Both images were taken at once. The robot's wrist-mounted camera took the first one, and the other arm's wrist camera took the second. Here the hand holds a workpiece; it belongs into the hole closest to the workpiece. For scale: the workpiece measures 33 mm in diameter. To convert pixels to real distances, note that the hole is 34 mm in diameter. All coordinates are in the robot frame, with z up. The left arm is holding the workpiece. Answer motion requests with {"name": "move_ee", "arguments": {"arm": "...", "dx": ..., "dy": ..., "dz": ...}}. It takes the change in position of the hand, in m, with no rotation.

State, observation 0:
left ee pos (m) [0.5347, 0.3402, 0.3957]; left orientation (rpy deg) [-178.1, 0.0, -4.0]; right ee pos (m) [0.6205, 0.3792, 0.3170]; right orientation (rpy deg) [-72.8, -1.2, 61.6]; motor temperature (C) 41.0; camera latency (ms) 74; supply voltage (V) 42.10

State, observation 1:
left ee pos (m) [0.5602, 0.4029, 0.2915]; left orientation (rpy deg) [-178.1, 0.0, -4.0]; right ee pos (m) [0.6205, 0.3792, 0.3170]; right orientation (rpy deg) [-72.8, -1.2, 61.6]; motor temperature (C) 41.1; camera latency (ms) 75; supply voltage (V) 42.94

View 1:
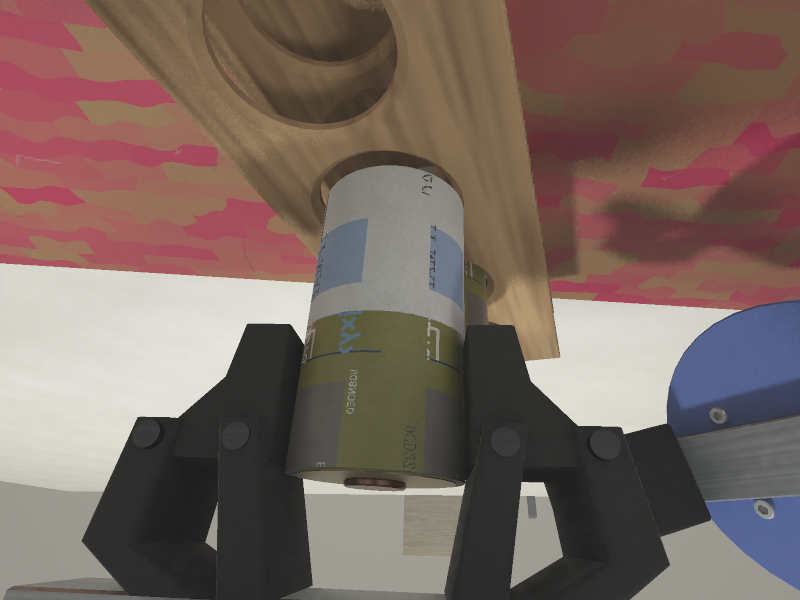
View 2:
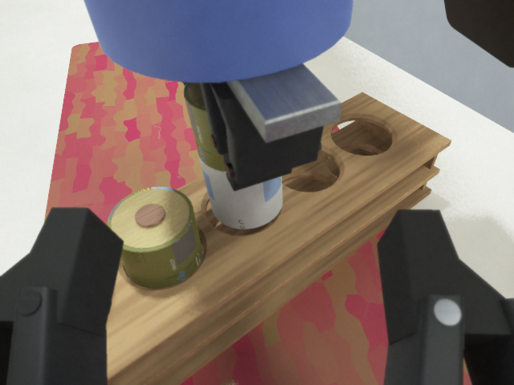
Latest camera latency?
75 ms

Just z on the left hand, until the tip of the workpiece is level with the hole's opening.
{"name": "move_ee", "arguments": {"arm": "left", "dx": 0.0000, "dy": 0.0000, "dz": -0.0030}}
